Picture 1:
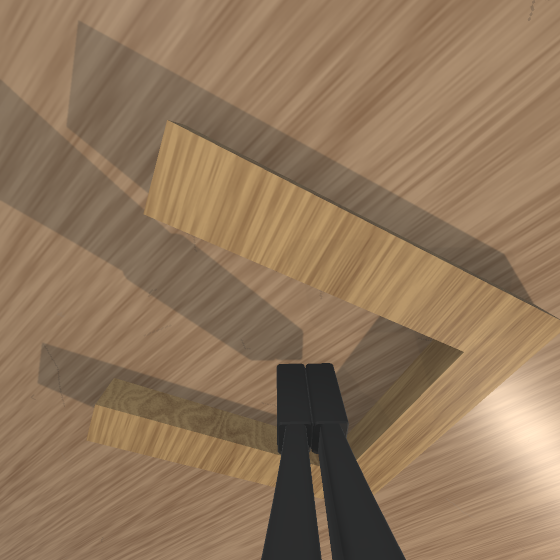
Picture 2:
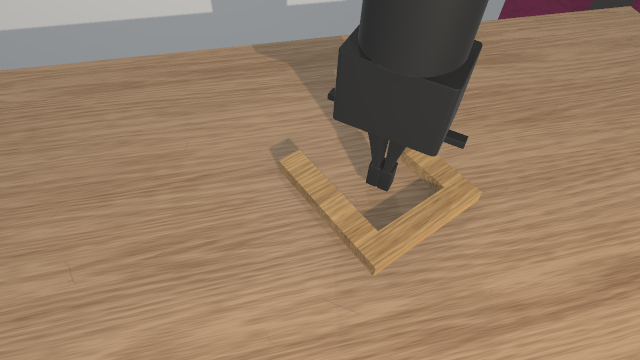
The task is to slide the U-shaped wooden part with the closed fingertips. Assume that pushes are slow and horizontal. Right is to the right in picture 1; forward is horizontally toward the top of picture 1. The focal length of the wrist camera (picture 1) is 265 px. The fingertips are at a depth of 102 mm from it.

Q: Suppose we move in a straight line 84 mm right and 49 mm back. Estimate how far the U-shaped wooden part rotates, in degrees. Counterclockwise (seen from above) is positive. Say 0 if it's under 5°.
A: 0

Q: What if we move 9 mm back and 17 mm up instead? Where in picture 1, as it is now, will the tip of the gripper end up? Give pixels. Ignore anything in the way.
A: (308, 435)
